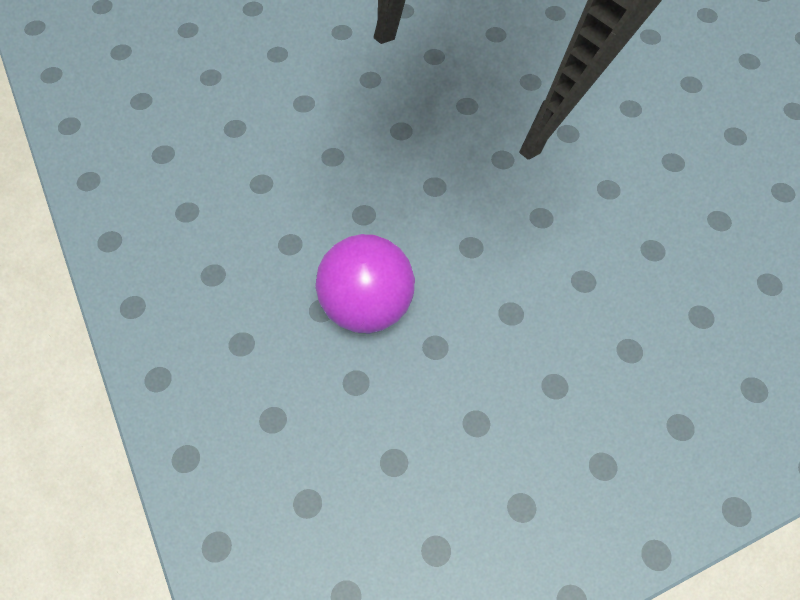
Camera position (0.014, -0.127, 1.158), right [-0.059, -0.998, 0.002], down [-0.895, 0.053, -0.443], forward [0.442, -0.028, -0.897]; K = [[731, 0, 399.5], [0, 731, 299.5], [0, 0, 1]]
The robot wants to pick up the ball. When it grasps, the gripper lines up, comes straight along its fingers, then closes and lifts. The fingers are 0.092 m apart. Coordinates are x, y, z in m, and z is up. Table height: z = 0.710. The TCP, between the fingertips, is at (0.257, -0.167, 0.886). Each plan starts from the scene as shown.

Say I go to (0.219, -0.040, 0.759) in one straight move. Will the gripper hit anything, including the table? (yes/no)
no

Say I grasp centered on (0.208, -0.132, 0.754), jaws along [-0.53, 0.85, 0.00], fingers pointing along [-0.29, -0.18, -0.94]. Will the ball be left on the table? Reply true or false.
true

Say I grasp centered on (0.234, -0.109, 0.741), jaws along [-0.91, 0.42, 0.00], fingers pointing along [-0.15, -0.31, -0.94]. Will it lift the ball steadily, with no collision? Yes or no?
Yes

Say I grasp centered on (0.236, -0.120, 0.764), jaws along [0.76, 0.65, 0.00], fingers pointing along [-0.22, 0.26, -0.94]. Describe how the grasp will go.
It slips out of the fingers as they lift.

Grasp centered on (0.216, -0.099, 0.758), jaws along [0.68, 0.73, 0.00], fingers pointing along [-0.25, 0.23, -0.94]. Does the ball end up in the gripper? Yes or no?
No

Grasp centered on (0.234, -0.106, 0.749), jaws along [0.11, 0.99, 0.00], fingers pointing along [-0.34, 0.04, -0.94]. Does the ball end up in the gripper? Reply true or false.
true

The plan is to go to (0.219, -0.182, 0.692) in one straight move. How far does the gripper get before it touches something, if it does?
About 0.178 m

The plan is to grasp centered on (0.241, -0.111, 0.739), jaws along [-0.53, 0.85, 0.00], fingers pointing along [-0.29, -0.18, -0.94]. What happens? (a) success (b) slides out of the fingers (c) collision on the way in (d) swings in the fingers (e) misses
a

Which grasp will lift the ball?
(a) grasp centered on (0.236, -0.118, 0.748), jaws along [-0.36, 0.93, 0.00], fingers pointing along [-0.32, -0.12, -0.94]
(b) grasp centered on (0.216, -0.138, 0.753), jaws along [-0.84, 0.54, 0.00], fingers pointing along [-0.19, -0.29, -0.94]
(a)

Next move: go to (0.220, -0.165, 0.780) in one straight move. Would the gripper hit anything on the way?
No
